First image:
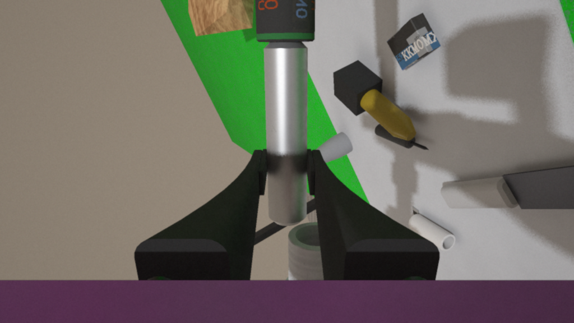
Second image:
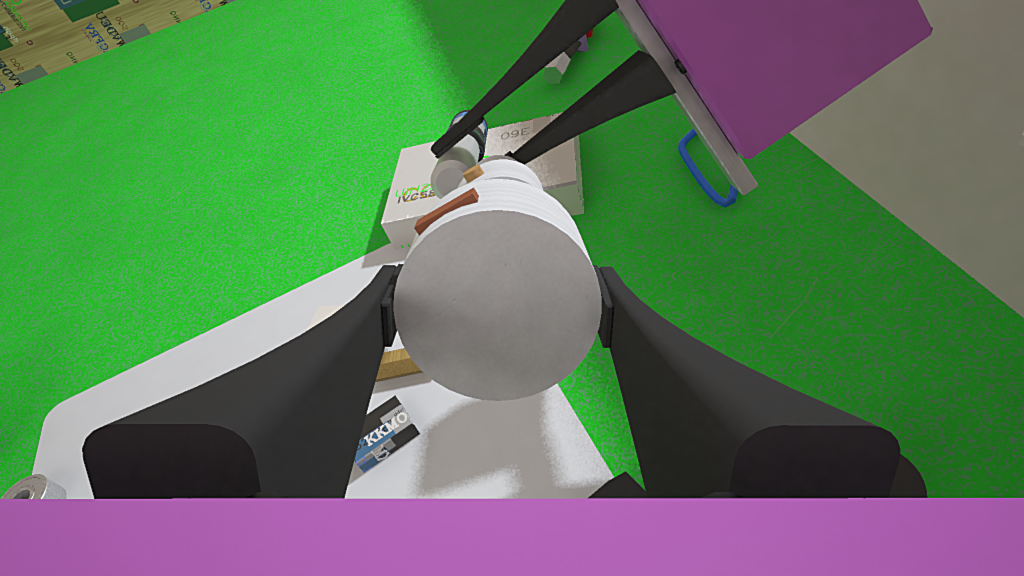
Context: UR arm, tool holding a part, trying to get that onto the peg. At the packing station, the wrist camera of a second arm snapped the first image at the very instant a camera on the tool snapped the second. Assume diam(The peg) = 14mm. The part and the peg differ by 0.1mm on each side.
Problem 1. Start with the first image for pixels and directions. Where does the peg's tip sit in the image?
[287, 219]

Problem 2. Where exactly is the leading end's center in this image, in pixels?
[316, 235]

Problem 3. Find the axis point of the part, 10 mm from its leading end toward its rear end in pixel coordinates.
[316, 260]

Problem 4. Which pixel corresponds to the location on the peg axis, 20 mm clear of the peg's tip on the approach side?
[288, 266]

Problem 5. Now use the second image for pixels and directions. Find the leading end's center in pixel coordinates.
[498, 185]

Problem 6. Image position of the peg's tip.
[451, 183]

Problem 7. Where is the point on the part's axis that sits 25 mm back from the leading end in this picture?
[498, 204]

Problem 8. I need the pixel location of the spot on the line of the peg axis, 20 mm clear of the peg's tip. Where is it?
[446, 198]

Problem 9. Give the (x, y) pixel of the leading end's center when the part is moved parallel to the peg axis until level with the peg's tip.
[498, 185]

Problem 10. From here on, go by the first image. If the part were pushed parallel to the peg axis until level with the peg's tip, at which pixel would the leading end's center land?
[316, 234]

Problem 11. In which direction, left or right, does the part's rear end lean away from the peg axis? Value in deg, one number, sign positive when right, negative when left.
0

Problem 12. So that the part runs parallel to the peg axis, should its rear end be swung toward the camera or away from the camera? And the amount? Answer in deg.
0 degrees

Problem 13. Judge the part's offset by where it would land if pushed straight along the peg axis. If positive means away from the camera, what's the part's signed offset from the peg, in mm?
-10.9 mm

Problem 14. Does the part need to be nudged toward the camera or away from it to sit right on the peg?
Away from it

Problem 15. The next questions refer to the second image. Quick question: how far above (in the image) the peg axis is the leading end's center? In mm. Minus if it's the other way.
-0.7

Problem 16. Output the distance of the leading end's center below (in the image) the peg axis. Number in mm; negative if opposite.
0.7
